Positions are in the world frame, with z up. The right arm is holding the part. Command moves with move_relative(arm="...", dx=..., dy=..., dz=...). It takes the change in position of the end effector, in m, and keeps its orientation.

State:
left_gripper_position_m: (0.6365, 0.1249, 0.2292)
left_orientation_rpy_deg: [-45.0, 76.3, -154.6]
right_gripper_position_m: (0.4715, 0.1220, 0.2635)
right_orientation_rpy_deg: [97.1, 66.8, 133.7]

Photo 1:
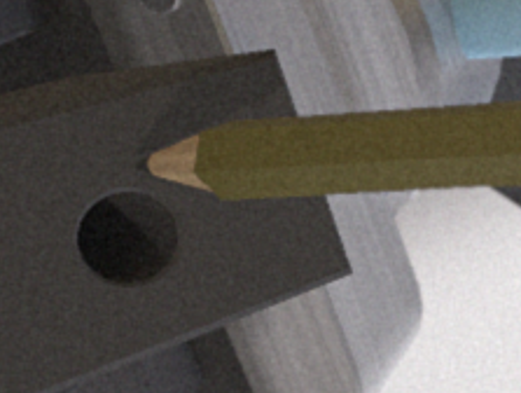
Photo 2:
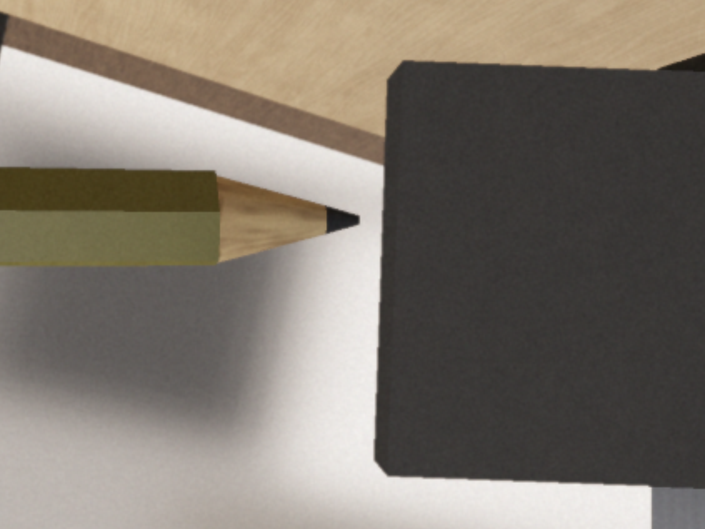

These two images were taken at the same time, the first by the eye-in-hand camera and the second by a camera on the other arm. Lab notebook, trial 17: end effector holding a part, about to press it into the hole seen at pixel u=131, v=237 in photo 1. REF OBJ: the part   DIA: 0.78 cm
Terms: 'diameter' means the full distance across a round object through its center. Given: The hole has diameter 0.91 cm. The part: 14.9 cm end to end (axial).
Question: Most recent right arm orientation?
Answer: [97.1, 66.8, 133.7]
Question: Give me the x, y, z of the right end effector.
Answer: (0.4715, 0.1220, 0.2635)
